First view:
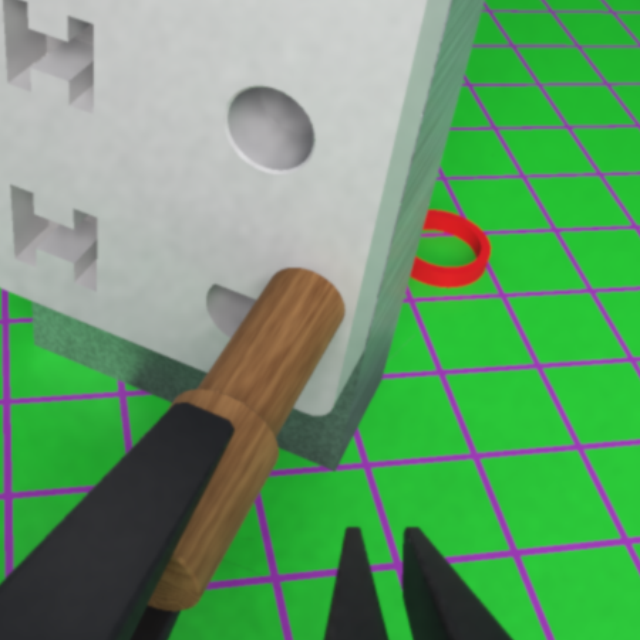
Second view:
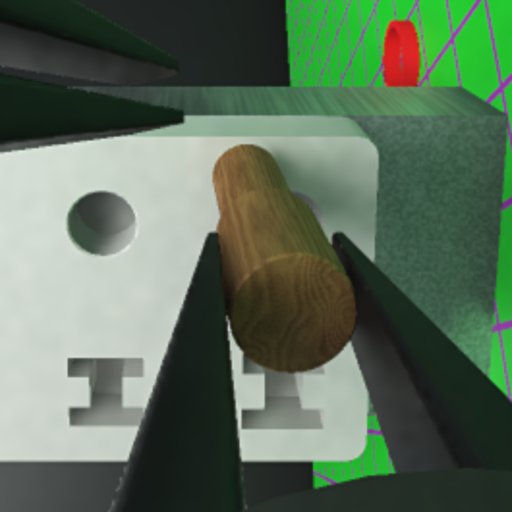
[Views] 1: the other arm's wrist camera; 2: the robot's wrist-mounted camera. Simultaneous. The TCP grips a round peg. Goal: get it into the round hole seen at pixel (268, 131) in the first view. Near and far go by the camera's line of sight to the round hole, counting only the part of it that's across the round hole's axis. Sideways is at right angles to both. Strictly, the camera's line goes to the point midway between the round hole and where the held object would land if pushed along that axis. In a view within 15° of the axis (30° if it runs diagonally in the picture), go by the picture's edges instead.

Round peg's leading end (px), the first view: (306, 300)
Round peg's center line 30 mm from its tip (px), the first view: (242, 403)
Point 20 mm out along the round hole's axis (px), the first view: (220, 188)
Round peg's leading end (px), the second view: (246, 176)
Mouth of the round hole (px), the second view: (102, 224)
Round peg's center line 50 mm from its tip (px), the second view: (277, 265)
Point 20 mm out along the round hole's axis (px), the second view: (92, 259)
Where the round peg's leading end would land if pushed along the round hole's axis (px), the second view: (245, 175)
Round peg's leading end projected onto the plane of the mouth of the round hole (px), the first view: (307, 298)
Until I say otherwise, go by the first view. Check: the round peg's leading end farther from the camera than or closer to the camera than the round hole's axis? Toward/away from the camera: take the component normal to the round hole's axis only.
Farther
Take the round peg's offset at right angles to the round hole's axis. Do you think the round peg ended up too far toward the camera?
No
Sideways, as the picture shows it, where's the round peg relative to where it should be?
Too far right
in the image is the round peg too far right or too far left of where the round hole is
too far right
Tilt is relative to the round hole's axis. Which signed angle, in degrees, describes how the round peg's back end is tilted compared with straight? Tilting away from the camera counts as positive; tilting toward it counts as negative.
+2.4°
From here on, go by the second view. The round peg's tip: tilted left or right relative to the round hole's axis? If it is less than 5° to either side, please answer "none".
none
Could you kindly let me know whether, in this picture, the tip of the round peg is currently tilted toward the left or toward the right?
The tip is tilted toward the left.
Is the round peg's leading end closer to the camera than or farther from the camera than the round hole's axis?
Closer
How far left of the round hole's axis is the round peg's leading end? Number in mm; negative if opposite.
-35
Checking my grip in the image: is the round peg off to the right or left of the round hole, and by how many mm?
Right, 35 mm
